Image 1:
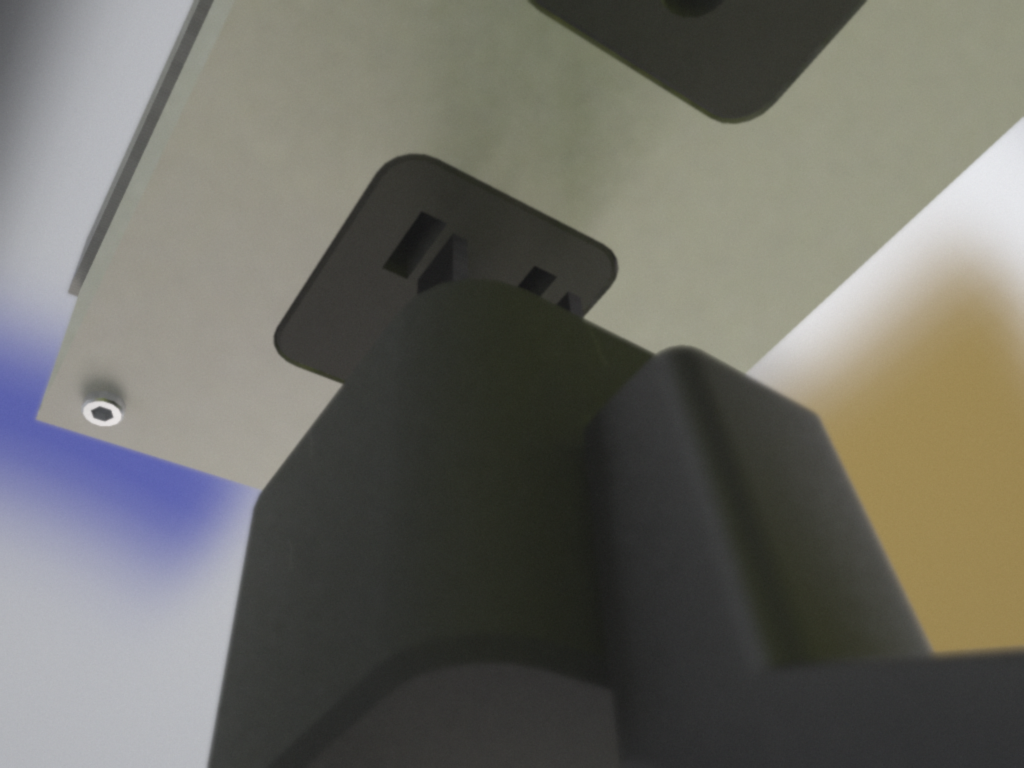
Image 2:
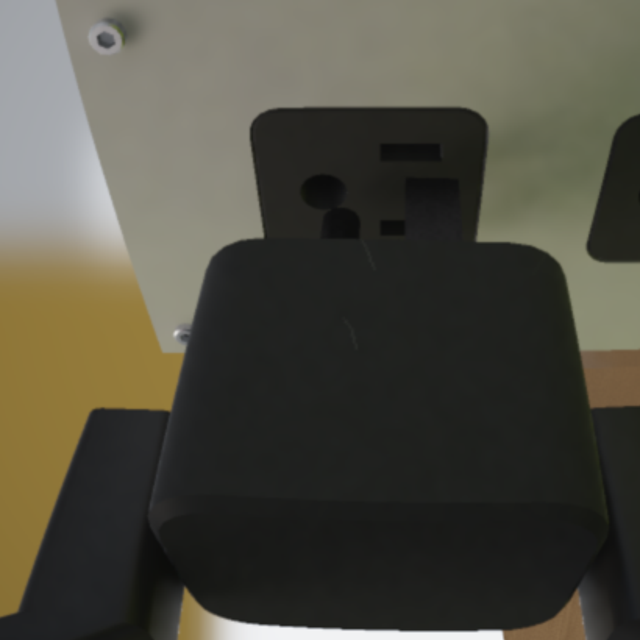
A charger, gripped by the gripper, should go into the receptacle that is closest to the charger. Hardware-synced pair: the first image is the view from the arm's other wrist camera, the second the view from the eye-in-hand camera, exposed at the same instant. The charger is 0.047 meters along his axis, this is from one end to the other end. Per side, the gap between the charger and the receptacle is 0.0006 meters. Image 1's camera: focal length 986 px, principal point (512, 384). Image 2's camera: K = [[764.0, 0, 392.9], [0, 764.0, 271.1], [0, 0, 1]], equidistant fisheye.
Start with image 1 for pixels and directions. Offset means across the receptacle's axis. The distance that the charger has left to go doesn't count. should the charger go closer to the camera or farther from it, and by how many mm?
farther from the camera, 1.1 mm

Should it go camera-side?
No.

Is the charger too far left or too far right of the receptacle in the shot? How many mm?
Right, 2.6 mm

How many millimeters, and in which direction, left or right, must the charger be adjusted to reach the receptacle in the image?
2.6 mm, left

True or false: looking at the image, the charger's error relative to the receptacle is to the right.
True

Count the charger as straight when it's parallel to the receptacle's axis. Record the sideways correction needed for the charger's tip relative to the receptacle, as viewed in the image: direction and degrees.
Left, 3°
